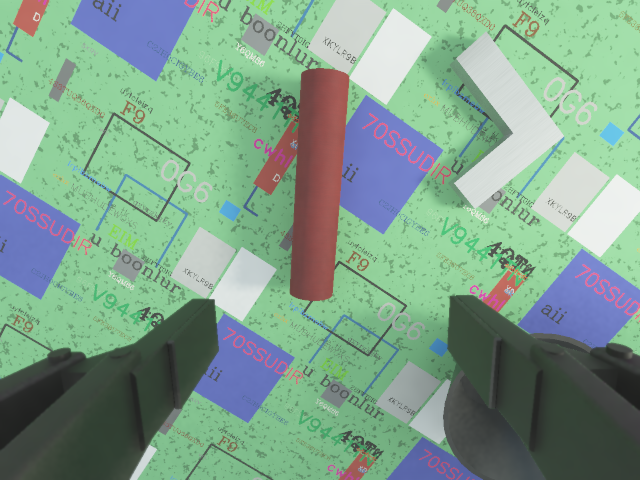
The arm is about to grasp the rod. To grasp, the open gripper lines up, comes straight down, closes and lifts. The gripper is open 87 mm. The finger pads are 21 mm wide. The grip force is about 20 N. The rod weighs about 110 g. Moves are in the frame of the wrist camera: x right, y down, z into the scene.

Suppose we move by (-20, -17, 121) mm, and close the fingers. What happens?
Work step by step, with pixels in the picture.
Open fingertips: (240, 260) and (356, 259)
Their height above the table: 11 mm
Way in: clear.
The fingers overlap it by 21 mm from their tips.
Width at the pads: 35 mm
Once gripped, the pads press on it head-on.
Weight: about 110 g
Center of mass: (317, 191), 51 mm horizontally from the middle of where it's gripped
The pads can hold that.
Answer: It's held firmly, and lifts cleanly.

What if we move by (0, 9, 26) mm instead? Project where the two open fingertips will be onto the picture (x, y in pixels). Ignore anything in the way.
(234, 328) and (425, 326)

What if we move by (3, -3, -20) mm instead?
(206, 332) and (482, 329)
